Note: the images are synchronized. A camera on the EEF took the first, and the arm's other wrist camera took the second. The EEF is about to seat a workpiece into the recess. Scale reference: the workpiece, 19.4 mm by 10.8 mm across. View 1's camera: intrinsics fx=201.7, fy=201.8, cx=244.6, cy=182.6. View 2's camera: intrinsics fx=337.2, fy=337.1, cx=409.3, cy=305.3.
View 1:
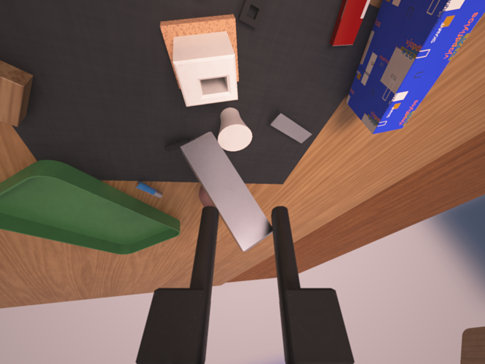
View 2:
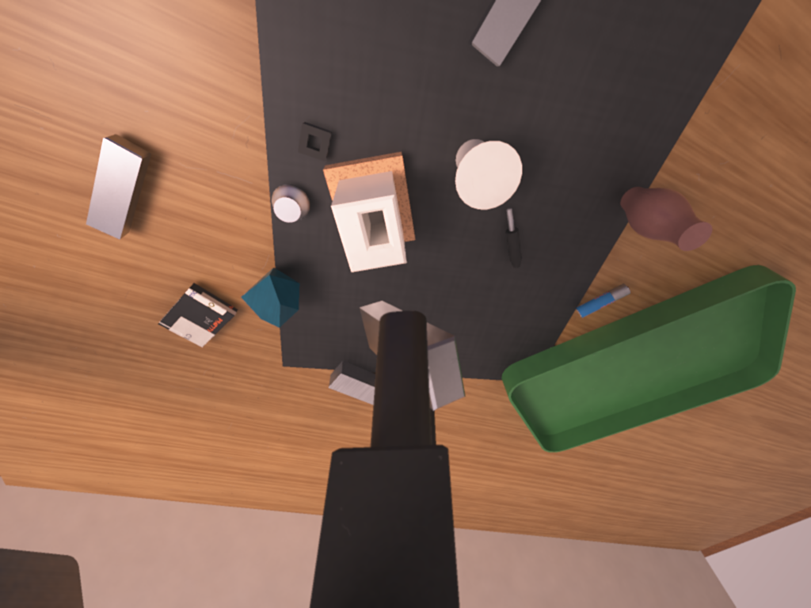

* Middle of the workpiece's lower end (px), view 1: [196, 142]
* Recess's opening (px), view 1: [214, 87]
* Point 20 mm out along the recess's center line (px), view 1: [217, 102]
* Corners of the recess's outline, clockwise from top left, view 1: [199, 81], [227, 77], [228, 93], [202, 96]
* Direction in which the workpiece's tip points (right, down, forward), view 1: [-0.53, -0.84, 0.13]
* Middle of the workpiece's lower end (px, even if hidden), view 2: [375, 323]
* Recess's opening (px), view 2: [375, 230]
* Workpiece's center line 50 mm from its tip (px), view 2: [421, 357]
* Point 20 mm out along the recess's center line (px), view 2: [375, 247]
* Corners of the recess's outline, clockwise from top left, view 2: [361, 215], [382, 211], [389, 244], [369, 248]
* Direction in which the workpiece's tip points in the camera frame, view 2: [-0.39, -0.17, 0.91]
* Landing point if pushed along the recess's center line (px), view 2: [376, 256]
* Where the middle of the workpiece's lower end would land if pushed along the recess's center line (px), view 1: [191, 86]

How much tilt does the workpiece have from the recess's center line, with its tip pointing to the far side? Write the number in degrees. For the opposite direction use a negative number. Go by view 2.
+28

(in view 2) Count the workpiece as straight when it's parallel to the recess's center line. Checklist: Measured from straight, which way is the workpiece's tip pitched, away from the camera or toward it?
The tip is pitched 28° away from the camera.

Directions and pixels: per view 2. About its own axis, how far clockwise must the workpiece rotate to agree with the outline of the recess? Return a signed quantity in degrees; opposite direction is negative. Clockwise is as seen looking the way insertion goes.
-3

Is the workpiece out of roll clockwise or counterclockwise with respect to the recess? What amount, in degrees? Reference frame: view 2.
Clockwise, 3°

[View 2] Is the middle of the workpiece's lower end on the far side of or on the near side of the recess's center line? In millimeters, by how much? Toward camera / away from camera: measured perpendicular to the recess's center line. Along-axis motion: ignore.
Far side, 17 mm

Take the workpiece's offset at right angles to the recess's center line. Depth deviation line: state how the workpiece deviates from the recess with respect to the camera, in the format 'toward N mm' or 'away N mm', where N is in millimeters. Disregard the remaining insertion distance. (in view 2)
away 17 mm

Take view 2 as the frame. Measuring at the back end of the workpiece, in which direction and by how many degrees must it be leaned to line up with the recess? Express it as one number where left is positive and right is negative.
+17°
